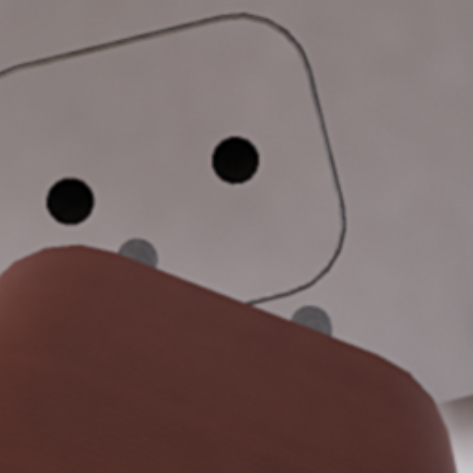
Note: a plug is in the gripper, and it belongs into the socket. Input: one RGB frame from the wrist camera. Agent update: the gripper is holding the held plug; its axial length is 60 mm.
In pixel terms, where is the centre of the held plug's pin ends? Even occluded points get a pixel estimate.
[224, 290]
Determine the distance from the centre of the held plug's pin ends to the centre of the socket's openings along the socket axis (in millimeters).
8.1 mm
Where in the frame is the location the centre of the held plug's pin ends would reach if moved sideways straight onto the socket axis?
[144, 212]
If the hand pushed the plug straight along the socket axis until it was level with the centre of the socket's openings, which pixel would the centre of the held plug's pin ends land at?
[226, 252]
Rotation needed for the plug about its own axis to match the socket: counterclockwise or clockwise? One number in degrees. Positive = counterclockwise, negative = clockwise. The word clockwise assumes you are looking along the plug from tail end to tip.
33.7
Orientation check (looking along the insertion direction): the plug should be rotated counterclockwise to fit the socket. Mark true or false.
True
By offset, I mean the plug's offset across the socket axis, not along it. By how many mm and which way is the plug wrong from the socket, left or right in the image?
9.4 mm right
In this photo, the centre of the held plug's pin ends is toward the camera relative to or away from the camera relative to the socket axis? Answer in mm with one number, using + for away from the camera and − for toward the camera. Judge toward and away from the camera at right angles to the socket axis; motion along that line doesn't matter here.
6.7
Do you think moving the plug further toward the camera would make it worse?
No
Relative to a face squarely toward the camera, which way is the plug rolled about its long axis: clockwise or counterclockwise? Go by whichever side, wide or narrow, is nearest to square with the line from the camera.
clockwise
